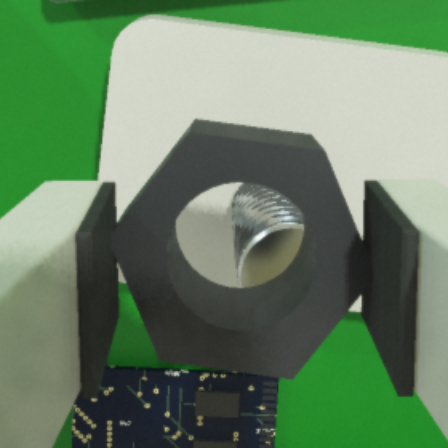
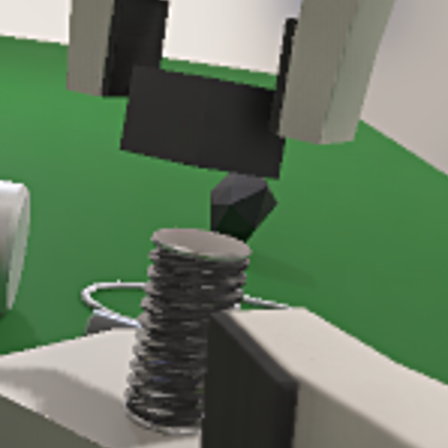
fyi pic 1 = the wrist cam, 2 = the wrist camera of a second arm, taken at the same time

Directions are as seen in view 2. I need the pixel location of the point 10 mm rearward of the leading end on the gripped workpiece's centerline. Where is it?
(210, 114)
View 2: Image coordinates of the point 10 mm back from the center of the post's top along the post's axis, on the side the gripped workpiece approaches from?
(211, 189)
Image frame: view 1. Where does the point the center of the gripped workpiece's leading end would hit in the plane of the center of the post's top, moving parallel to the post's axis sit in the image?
(236, 200)
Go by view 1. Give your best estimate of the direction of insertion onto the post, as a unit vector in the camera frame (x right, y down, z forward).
[0.00, -0.16, 0.99]
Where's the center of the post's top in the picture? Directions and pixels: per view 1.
(291, 276)
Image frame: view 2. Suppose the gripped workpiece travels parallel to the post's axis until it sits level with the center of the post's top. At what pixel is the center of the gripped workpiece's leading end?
(192, 219)
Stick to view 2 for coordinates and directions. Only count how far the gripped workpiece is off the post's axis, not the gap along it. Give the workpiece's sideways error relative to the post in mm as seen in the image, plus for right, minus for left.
-3 mm
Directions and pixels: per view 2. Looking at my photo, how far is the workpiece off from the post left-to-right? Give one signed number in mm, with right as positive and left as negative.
-3 mm
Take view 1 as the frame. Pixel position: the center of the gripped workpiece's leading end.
(239, 224)
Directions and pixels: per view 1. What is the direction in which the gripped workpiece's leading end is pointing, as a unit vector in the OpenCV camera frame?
[0.03, -0.06, 1.00]
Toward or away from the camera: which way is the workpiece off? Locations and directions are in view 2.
Away from the camera
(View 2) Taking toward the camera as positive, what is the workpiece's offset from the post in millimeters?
-17 mm
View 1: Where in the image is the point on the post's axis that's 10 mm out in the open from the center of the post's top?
(297, 302)
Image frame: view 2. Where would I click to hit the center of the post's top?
(202, 240)
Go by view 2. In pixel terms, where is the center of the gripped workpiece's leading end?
(201, 162)
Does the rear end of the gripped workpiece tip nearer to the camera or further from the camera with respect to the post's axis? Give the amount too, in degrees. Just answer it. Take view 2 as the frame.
6° further
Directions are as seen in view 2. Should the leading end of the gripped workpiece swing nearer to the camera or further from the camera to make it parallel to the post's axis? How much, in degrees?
6° further
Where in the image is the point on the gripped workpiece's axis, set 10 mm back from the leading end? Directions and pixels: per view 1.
(240, 242)
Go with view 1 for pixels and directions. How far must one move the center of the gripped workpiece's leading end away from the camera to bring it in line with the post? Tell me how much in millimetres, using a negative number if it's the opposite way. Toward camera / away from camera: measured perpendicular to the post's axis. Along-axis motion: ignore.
16
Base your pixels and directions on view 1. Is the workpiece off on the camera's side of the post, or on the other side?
the camera's side
